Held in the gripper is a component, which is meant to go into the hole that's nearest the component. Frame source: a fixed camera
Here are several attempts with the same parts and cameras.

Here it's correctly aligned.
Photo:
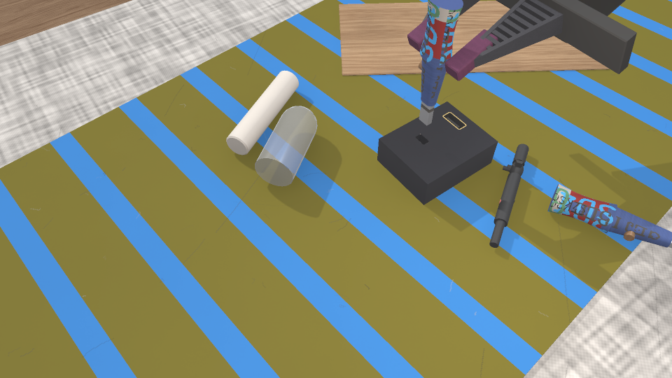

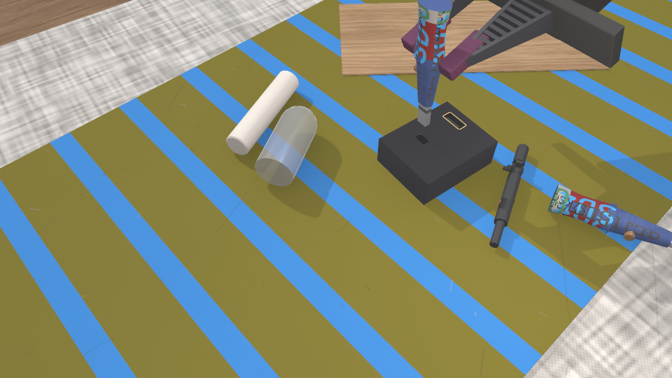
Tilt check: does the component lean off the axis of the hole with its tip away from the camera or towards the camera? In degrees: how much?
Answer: 0°
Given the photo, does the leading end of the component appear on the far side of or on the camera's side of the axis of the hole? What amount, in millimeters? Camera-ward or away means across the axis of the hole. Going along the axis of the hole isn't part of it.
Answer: Far side, 2.4 mm
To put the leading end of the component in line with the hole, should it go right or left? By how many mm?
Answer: Right, 0.7 mm
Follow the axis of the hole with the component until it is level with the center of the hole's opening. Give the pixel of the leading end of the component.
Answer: (421,135)

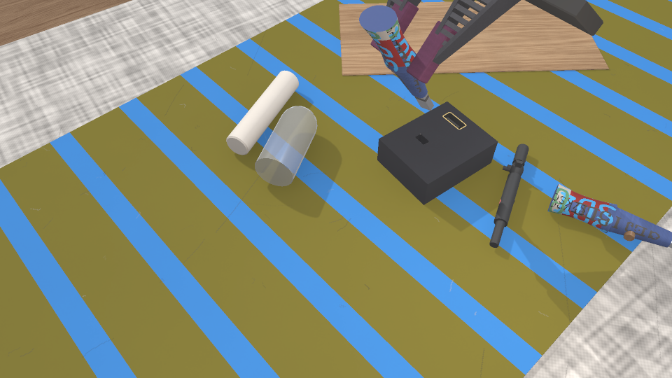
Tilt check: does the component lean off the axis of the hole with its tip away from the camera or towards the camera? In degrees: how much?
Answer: Away, 20°
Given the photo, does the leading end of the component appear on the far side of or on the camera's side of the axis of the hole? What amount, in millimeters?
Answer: Camera's side, 0.1 mm
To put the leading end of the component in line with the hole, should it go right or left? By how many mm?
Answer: Right, 0.1 mm
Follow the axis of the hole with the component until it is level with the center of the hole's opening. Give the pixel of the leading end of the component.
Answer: (422,139)

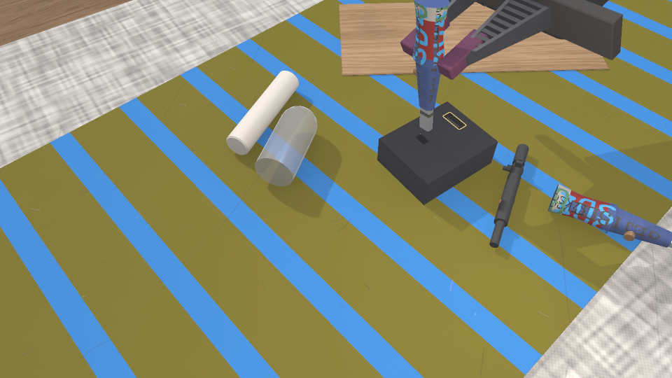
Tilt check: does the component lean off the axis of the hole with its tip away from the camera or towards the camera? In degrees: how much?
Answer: Towards, 5°
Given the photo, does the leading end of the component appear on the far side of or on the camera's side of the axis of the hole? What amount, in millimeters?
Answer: Camera's side, 1.3 mm
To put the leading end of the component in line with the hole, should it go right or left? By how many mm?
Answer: Left, 1.0 mm
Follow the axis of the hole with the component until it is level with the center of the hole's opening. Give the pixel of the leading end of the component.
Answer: (423,141)
